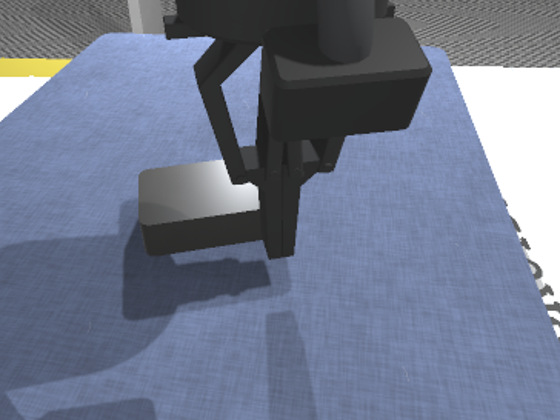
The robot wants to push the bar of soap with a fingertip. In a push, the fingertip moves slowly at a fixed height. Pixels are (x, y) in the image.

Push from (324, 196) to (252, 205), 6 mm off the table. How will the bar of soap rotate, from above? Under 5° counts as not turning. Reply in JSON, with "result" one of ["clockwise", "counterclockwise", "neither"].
{"result": "neither"}
